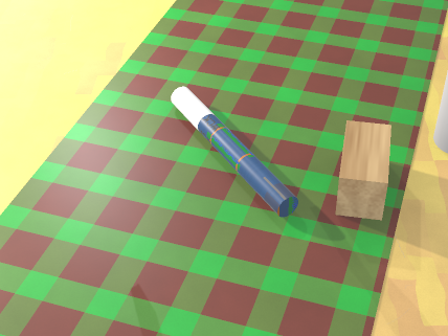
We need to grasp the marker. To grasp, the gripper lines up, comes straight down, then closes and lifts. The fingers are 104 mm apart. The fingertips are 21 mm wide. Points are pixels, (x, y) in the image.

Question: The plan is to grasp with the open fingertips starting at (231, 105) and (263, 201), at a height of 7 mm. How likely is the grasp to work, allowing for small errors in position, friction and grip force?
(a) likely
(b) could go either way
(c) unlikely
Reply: c
